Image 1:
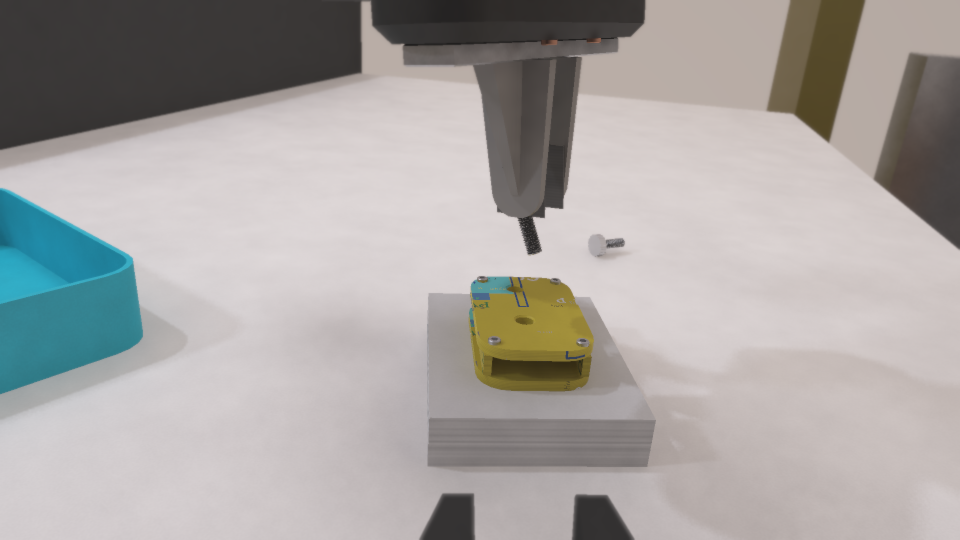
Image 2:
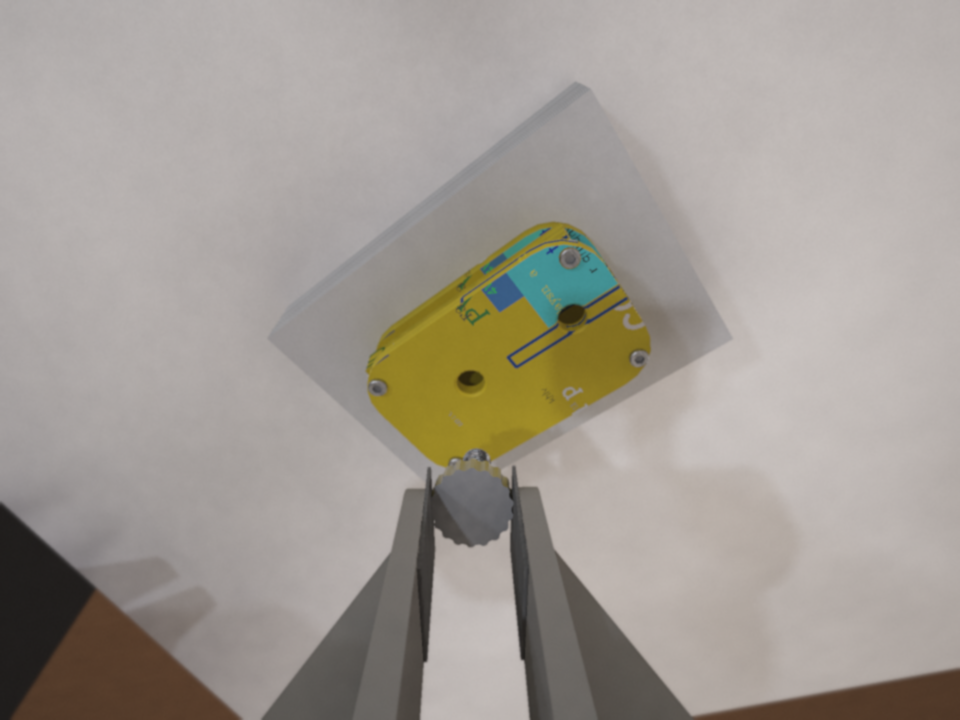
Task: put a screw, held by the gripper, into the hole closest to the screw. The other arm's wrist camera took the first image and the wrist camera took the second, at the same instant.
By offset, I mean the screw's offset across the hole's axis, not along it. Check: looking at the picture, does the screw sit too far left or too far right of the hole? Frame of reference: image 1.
Too far right

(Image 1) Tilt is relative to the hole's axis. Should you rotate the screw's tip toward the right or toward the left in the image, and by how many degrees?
Toward the left, 20.5°

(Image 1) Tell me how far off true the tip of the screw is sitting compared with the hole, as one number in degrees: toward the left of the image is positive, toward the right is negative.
-20.5°

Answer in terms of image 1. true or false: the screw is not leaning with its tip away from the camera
true

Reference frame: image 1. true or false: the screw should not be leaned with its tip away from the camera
false

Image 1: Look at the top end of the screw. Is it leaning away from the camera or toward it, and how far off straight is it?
Away from the camera, 6.8 degrees
